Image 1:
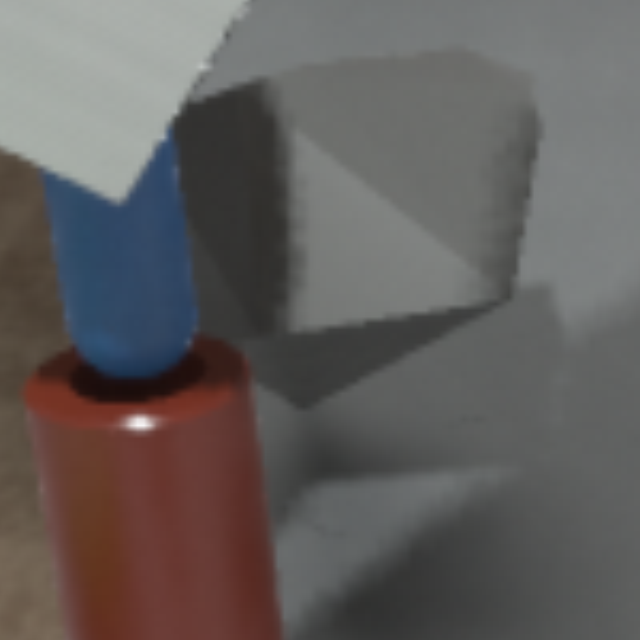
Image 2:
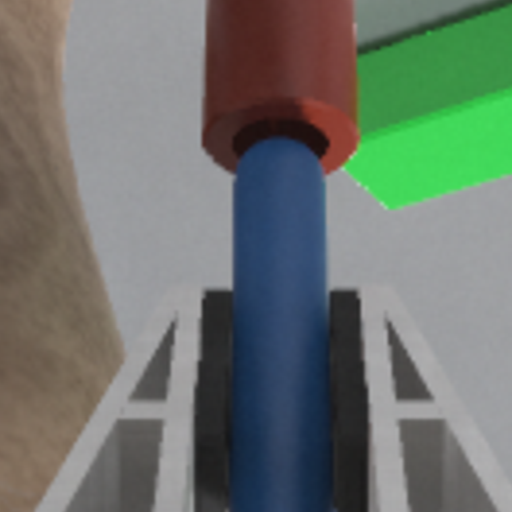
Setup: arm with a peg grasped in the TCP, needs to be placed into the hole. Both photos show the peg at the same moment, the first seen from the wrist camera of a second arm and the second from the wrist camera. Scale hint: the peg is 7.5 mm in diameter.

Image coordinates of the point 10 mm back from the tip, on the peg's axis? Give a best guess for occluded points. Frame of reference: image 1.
[116, 212]
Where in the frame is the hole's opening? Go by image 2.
[280, 144]
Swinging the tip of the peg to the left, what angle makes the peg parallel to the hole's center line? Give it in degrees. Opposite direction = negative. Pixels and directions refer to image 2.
0
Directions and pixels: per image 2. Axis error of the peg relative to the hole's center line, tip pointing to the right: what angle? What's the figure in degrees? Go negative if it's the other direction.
0
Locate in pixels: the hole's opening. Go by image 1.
[137, 374]
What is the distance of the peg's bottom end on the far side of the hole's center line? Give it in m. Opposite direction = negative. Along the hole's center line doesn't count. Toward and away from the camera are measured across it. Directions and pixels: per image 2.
0.000
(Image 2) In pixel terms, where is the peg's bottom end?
[279, 145]
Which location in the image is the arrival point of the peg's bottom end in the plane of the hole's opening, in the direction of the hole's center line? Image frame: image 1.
[140, 373]
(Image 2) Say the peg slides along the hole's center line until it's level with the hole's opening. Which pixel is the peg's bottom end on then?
[279, 143]
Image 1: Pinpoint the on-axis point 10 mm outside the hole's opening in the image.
[113, 214]
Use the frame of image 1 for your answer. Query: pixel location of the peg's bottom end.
[140, 370]
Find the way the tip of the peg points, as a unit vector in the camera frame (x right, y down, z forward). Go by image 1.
[0.02, 0.86, 0.51]
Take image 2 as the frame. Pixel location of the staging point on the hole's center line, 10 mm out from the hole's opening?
[280, 255]
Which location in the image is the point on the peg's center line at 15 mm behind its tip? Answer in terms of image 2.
[280, 316]
